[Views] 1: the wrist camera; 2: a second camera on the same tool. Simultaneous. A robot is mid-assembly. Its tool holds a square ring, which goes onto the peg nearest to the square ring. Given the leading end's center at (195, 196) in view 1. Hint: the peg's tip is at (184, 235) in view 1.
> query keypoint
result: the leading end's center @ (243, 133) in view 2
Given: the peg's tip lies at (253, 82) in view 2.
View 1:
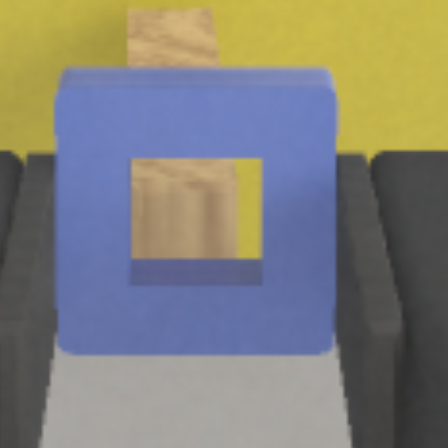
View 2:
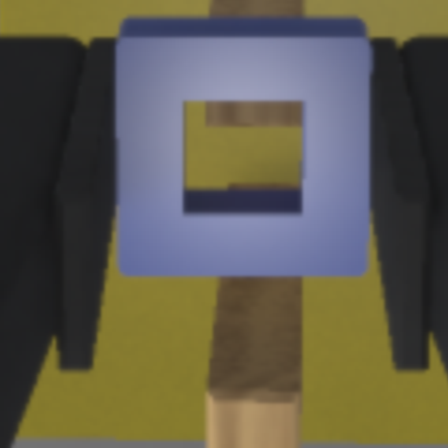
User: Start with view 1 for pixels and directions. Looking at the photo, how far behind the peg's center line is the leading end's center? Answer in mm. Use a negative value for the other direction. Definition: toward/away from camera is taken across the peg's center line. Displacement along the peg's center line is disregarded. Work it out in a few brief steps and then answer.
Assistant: View 1: leading end at (195, 196), peg at (184, 235)
View 2: leading end at (243, 133), peg at (253, 82)
Let g be the gap along the axis, d the offset away from view 1's camera, and s the offset to the right in view 1
s ≈ 0.9 mm
In view 1 it looks -2.3 mm out along the axis: 0.35 g + 0.94 d - 0.01 s = -2.3
In view 2 it looks 3.5 mm out along the axis: 0.31 g - 0.94 d + 0.16 s = 3.5
Solving: g = 1.6 mm, d = -3.0 mm
Final answer: -3.0
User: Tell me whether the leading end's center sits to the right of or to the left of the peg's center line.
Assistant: right
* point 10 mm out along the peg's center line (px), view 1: (189, 295)
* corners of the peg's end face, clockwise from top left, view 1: (139, 194), (228, 193), (228, 277), (140, 278)
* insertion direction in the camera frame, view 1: [-0.03, -0.20, 0.98]
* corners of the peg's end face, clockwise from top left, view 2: (213, 43), (294, 44), (293, 121), (213, 120)
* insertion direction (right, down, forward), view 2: [0.03, -0.17, 0.98]
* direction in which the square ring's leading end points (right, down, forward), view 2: [0.00, -0.18, 0.98]
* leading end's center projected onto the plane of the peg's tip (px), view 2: (243, 125)
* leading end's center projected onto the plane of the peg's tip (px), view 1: (195, 188)
